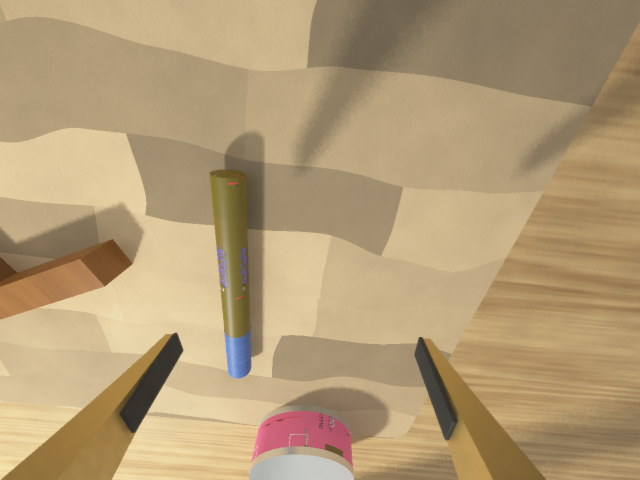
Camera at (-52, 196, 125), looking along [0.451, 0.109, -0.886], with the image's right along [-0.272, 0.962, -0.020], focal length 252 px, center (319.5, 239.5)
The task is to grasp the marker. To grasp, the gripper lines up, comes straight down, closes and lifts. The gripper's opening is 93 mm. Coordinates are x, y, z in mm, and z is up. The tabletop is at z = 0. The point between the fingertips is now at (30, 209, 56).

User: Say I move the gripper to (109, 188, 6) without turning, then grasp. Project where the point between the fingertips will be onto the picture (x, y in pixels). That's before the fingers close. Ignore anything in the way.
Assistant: (250, 353)

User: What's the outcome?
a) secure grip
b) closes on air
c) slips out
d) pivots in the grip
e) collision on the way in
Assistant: a

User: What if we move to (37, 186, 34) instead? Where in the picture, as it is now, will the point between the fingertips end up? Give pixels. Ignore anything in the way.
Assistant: (252, 304)

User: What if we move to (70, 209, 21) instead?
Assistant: (288, 337)
